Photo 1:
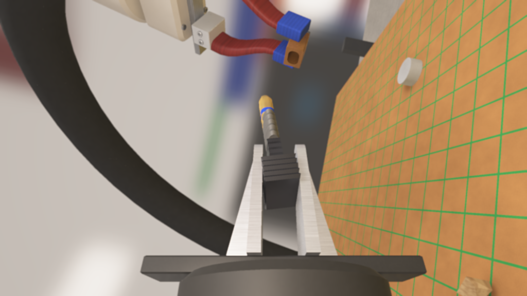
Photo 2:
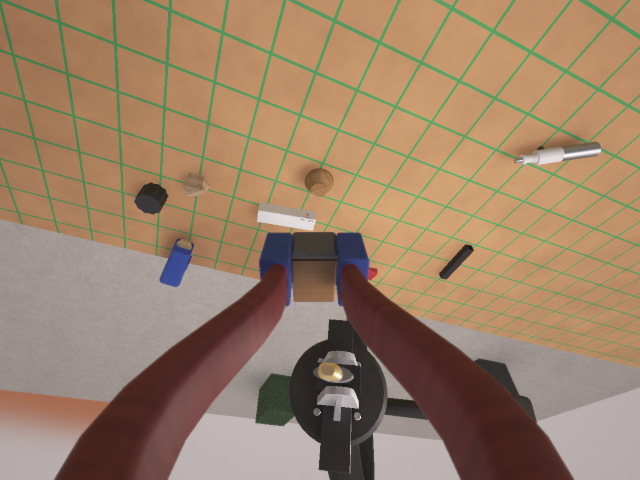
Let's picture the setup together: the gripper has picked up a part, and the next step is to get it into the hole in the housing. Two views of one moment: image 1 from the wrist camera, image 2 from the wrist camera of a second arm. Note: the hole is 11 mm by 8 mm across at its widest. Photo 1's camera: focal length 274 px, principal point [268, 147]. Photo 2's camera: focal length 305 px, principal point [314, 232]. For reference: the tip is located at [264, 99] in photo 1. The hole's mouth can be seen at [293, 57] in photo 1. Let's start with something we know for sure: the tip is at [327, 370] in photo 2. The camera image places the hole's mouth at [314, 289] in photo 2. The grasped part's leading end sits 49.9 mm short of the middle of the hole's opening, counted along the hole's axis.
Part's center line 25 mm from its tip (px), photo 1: [270, 129]
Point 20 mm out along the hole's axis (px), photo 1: [286, 76]
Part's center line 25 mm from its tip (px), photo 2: [333, 374]
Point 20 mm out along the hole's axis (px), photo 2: [314, 320]
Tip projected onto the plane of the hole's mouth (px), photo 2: [331, 302]
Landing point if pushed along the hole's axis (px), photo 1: [285, 48]
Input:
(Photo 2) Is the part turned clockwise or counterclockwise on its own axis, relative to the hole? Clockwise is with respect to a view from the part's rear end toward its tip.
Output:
Counterclockwise
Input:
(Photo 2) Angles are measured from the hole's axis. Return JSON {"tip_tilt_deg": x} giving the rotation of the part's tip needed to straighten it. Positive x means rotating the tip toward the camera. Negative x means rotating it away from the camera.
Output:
{"tip_tilt_deg": -23}
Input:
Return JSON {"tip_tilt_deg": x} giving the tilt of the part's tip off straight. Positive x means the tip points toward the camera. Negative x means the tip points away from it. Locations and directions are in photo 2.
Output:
{"tip_tilt_deg": 23}
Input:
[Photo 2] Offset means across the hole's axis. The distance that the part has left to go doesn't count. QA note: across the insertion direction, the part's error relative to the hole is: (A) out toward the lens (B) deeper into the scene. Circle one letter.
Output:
A
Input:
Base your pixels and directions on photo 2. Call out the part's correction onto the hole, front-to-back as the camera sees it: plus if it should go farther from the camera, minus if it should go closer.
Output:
+6.1 mm
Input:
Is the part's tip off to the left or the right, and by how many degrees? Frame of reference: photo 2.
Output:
The left, 8°
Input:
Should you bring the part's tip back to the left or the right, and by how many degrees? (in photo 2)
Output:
The right, 8°
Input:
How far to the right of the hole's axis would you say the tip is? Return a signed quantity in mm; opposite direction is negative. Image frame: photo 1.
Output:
-7.2
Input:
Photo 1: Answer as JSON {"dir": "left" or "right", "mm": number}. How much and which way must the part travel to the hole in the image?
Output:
{"dir": "right", "mm": 7.2}
